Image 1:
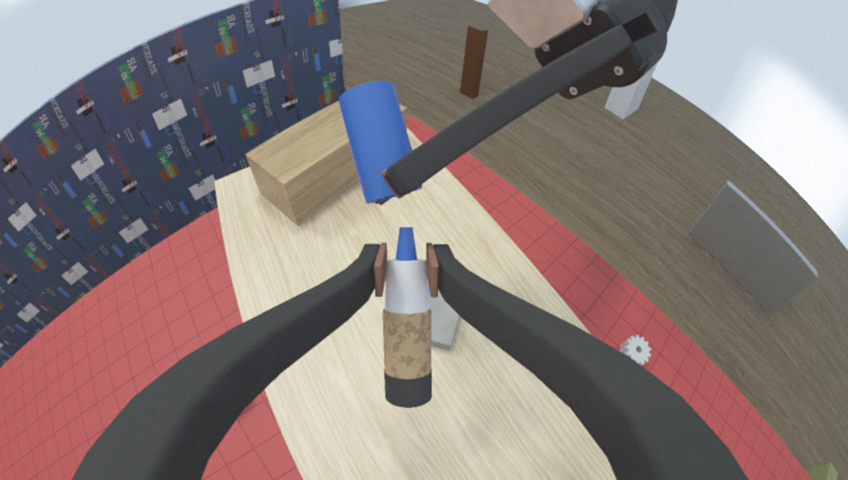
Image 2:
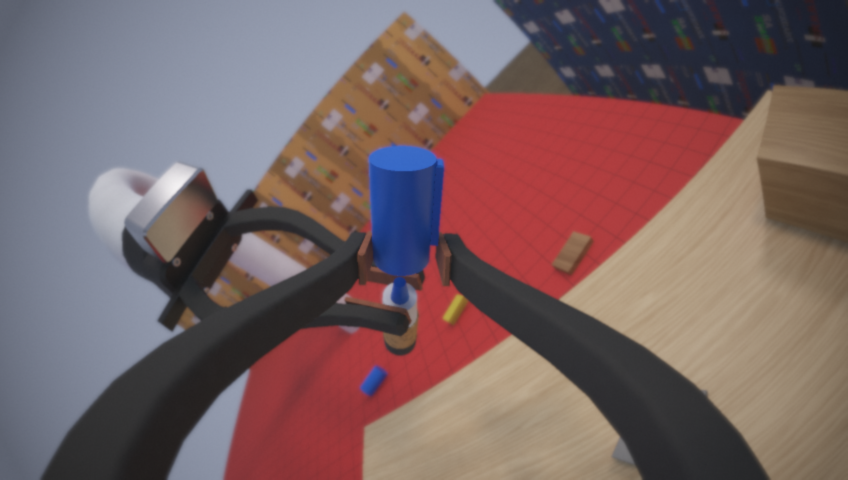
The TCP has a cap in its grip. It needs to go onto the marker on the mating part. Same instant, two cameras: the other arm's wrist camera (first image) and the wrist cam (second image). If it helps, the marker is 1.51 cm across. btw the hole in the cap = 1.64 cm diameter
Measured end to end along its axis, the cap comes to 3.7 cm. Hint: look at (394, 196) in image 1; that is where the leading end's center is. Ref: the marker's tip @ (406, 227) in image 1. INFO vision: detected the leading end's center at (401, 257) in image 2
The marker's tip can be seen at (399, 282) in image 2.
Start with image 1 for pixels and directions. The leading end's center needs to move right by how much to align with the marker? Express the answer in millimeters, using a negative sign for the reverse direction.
4

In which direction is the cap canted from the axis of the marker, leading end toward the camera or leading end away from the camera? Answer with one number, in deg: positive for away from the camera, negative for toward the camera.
5.0

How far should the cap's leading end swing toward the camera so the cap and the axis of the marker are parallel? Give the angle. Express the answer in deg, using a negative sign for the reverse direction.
5.0

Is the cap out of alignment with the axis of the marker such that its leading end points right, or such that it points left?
Right

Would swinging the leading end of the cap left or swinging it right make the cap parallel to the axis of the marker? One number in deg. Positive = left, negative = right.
15.5

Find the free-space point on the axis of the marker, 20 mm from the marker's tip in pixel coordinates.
(406, 168)

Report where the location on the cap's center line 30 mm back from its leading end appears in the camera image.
(371, 112)

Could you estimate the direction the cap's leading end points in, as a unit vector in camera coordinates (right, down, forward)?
[0.27, 0.96, 0.11]

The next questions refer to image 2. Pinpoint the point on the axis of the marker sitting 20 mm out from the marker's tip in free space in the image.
(399, 250)

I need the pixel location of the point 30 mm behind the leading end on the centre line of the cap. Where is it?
(402, 180)

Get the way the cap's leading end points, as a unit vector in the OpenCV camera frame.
[-0.04, 0.81, 0.59]

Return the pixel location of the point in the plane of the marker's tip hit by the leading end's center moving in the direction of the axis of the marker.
(401, 273)

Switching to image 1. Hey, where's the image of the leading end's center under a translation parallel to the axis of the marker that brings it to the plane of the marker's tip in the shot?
(394, 227)
